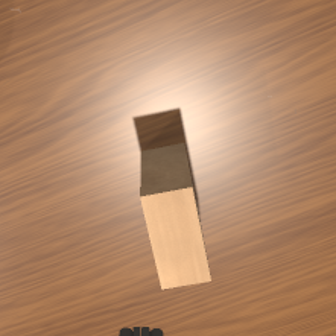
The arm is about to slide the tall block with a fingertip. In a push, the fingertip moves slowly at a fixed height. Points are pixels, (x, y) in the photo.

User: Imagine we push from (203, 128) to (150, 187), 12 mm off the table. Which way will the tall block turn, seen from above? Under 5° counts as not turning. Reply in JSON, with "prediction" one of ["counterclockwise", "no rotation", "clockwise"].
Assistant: {"prediction": "counterclockwise"}
